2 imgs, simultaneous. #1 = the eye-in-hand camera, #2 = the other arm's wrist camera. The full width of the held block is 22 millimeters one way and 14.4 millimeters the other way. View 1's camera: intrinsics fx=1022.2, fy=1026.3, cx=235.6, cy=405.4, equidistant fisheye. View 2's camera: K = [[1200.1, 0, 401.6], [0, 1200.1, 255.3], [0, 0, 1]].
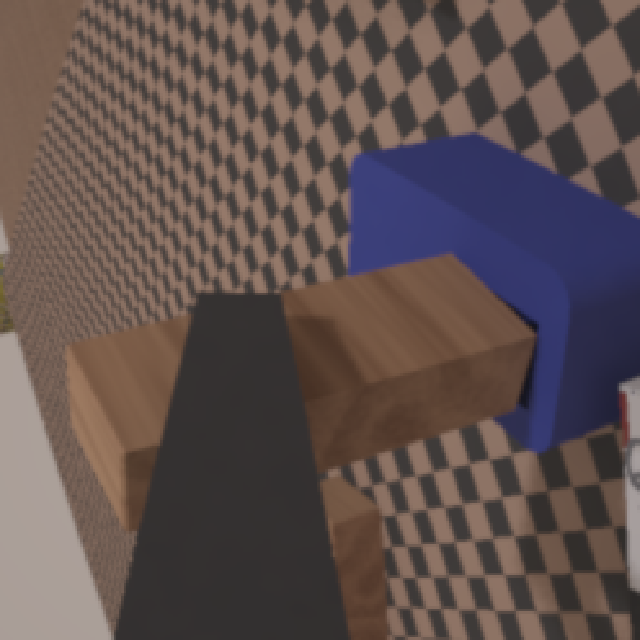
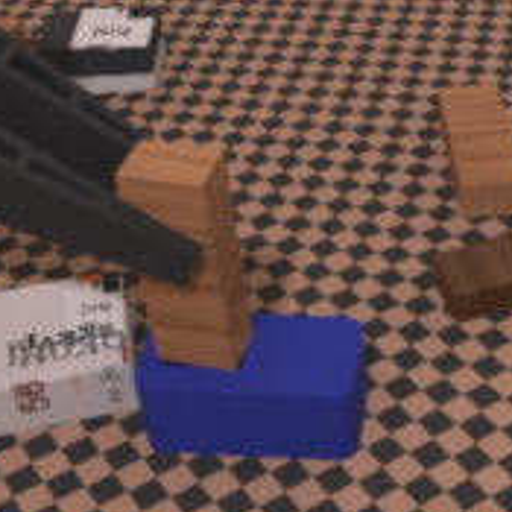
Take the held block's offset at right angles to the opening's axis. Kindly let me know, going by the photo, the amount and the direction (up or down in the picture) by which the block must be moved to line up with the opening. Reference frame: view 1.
Down, 1 mm
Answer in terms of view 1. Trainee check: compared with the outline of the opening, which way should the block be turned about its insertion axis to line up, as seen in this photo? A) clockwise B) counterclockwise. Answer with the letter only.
B
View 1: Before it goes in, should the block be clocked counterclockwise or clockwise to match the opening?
counterclockwise
